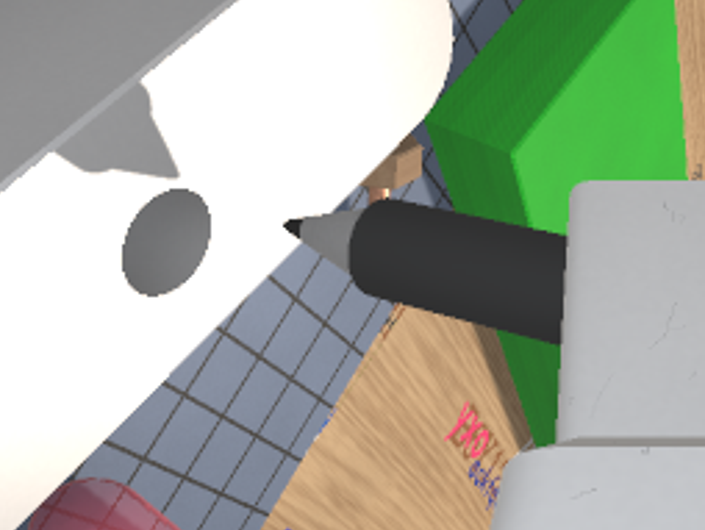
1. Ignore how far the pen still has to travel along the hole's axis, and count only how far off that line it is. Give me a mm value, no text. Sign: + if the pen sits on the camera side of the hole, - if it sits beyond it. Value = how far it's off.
-4
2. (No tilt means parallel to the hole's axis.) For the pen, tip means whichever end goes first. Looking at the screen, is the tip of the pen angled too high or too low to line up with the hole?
Too low
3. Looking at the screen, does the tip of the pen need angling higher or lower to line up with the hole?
Higher
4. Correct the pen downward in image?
Yes
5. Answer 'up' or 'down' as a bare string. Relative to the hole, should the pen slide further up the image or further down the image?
down
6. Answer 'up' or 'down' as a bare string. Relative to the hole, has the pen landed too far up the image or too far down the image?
up
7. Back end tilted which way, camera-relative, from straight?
Toward the camera.
